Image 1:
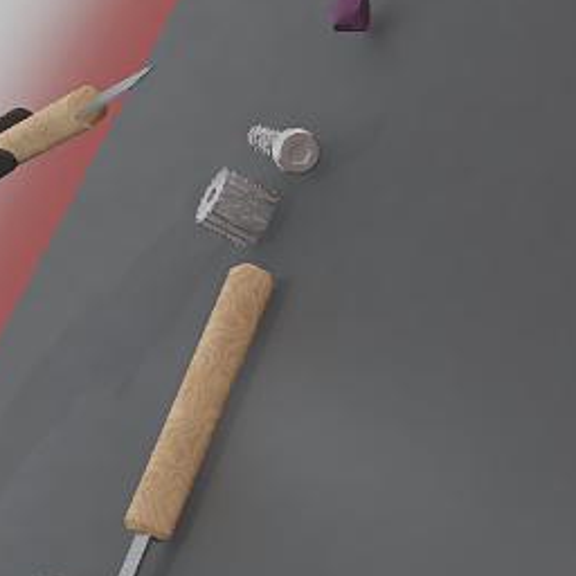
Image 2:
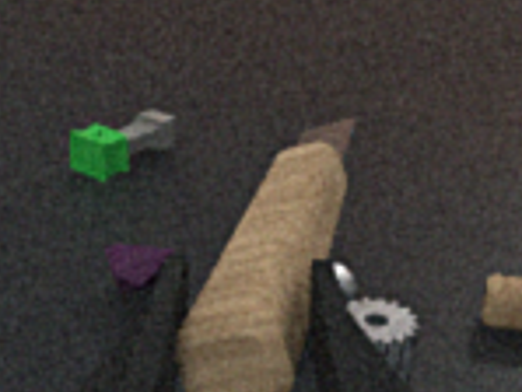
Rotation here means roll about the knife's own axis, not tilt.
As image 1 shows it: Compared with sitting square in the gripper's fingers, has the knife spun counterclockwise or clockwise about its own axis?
Clockwise
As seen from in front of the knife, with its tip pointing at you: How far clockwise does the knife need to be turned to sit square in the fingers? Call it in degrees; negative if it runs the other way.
-19
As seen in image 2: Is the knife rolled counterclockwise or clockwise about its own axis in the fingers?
Counterclockwise
